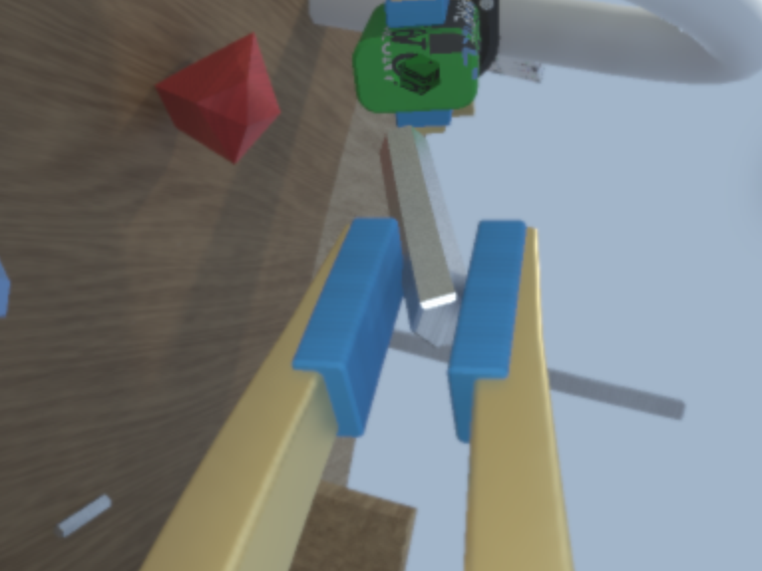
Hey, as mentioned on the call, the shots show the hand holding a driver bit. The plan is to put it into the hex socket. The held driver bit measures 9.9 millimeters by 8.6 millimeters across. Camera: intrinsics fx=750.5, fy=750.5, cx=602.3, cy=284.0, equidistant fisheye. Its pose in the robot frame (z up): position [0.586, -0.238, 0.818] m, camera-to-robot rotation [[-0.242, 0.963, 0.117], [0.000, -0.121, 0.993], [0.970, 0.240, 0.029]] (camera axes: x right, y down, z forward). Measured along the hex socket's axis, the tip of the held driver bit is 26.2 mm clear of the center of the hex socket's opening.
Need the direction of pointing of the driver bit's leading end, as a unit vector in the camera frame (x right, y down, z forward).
[-0.32, -0.60, 0.73]
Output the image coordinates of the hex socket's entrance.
(419, 74)
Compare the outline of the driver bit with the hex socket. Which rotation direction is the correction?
Counterclockwise
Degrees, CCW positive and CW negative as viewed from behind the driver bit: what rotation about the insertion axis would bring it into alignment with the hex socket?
23°
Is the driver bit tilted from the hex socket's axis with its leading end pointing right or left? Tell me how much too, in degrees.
left, 11 degrees
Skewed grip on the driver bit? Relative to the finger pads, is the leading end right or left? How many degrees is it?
left, 18 degrees
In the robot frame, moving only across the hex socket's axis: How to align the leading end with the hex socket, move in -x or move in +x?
-x
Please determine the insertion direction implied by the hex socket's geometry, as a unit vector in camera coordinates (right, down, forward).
[-0.13, -0.62, 0.77]
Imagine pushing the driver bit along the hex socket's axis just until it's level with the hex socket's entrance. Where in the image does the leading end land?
(414, 92)
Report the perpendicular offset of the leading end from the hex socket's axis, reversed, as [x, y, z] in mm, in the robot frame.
[-4.0, -2.1, 0.6]
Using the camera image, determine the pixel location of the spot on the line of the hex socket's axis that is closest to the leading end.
(407, 125)
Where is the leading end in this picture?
(403, 145)
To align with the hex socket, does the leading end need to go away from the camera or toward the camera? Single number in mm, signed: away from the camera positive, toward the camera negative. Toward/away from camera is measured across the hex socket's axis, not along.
-5
